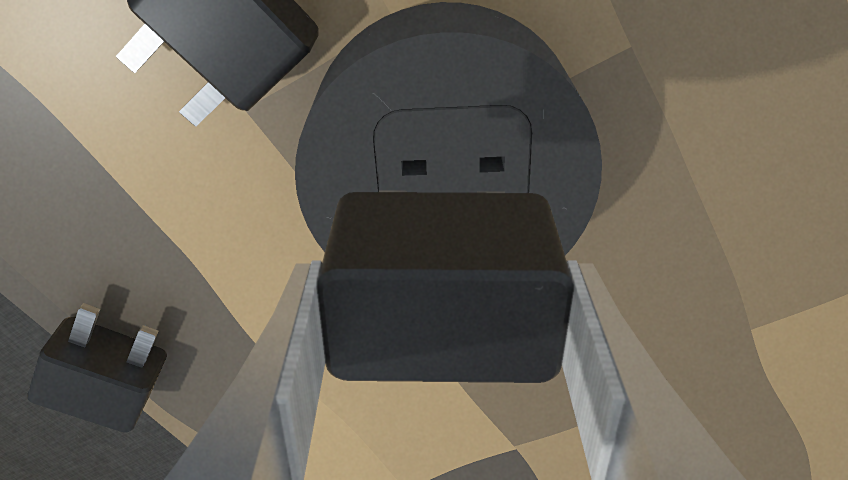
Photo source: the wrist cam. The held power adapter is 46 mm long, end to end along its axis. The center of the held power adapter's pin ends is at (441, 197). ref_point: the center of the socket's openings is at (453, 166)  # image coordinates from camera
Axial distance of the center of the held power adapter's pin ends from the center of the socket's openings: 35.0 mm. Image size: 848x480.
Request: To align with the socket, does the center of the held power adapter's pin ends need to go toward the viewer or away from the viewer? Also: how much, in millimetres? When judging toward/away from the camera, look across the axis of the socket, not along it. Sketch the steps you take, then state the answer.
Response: Tip at (441, 197), socket at (453, 166)
Gap along the axis ≈ 35.0 mm
Pushed straight in, it lands at (438, 135)
Its miss has a component of 32.0 px toward the viewer
Scale that way ≈ 3.29 px/mm
Offset = 32.0 / 3.29 = 9.7 mm
So: 9.7 mm away

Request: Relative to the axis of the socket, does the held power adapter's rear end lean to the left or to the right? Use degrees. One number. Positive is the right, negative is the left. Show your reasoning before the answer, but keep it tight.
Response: Tip at (441, 197)
30 mm back along its center line: (443, 275)
If it were straight, that would be at (445, 275)
The difference has a component of 2.4 px to the left
At about 5.34 px/mm, that's 2.4 / 5.34 = 0.4 mm
Its rear end leans asin(0.4 / 30) = 1° that way, so its tip points to the right
So: -1

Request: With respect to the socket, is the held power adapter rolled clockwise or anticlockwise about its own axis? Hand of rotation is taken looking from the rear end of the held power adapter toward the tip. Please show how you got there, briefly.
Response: Across its tip, its midline runs from (379, 197) to (504, 198)
Matched to the socket, that would run from (379, 199) to (504, 195)
So it's rolled about 3° clockwise
So: clockwise

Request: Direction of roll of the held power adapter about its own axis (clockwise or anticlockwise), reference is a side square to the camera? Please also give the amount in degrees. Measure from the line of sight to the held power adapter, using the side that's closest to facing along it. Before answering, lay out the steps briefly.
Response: Across its tip, its midline runs from (379, 197) to (504, 198)
Square to the camera, that would run from (379, 198) to (504, 196)
So it's rolled about 2° clockwise
So: 2 degrees clockwise
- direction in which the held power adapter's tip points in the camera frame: [0.01, -0.54, 0.84]
